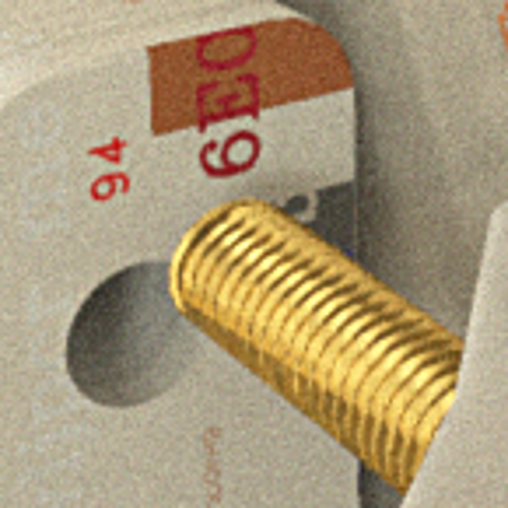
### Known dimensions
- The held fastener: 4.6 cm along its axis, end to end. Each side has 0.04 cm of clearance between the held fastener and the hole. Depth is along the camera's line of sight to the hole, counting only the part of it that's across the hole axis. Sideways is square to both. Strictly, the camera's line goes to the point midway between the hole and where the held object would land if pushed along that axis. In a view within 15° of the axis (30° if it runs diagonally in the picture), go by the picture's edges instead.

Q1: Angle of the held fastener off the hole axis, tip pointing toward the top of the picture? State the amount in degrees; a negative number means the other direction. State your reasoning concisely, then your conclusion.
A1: Tip at [231, 260]
20 mm back along its center line: [422, 407]
If it were straight, that would be at [426, 394]
The difference has a component of 13.1 px toward the bottom of the picture
At about 20.55 px/mm, that's 13.1 / 20.55 = 0.6 mm
Its rear end leans asin(0.6 / 20) = 2° that way, so its tip points toward the top of the picture
Final answer: 2
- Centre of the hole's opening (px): [140, 334]
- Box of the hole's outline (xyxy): [65, 260, 210, 407]
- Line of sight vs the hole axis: 36°
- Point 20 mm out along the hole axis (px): [322, 474]
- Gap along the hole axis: 4.1 mm
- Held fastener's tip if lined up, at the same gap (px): [174, 360]
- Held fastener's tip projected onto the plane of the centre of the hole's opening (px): [196, 236]
